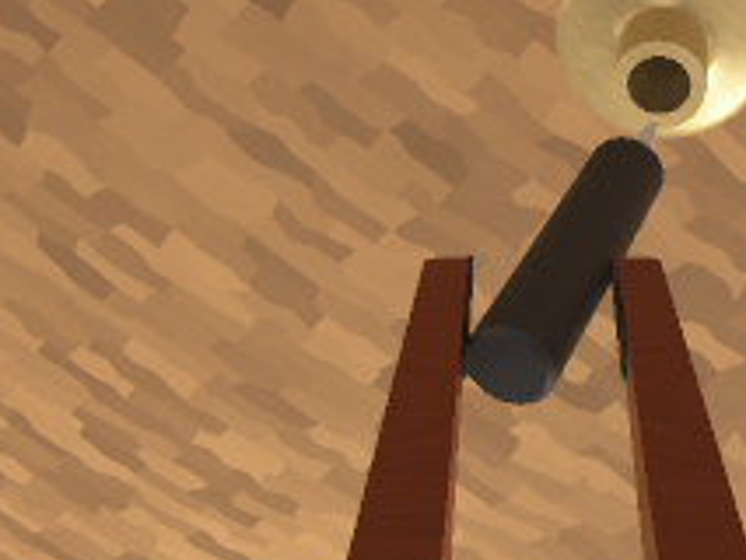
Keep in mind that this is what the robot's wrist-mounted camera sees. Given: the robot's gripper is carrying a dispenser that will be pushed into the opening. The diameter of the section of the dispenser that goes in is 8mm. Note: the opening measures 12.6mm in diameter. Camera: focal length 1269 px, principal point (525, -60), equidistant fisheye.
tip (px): (653, 125)
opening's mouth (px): (659, 85)
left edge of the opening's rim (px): (627, 81)
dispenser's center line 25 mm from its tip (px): (616, 189)
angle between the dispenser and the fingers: 20°
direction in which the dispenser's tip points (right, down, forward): [0.34, -0.30, 0.89]
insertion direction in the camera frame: [0.14, -0.30, 0.94]
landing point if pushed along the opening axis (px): (657, 91)
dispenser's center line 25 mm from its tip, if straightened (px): (645, 190)
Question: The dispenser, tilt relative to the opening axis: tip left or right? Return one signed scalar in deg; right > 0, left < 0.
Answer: 12
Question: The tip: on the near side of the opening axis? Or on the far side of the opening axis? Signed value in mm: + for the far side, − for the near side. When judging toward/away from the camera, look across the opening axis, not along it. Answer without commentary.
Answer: 1.3
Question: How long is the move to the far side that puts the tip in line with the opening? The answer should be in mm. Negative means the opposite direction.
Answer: -1.3
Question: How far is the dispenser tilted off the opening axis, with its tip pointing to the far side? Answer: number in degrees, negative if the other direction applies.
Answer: -1
